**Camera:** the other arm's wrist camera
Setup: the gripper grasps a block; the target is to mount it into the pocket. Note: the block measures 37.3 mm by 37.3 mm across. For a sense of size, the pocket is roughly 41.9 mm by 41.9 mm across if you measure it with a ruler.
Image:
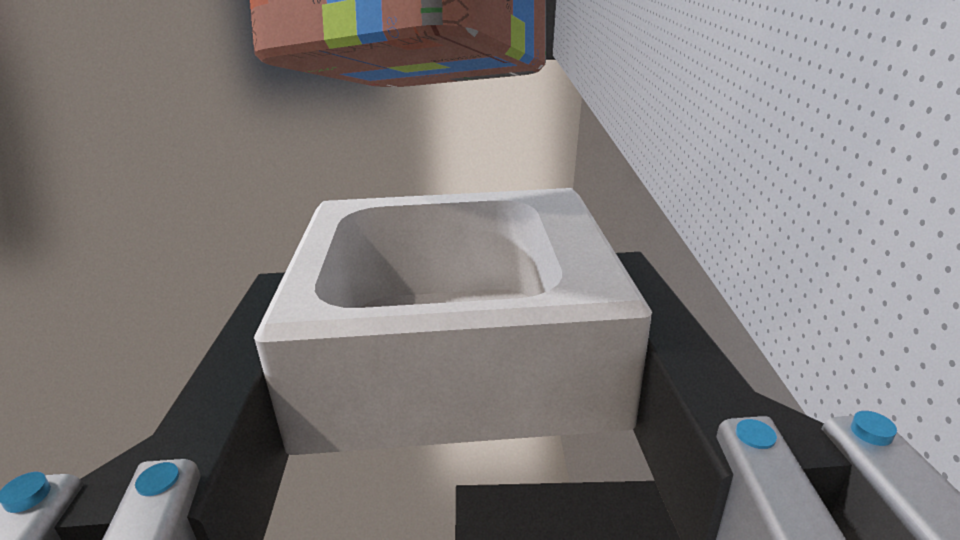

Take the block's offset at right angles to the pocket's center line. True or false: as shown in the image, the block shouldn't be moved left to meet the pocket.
True
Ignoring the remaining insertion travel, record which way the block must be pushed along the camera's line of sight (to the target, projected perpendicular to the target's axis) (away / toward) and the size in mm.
Toward, 1.5 mm
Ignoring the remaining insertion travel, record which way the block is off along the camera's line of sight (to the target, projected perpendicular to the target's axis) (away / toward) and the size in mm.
Away, 1.5 mm
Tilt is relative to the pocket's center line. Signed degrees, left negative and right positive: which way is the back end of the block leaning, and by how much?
+3°
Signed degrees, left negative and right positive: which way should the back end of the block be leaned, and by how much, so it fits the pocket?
-3°
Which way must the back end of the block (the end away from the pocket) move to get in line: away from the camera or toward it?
Toward it
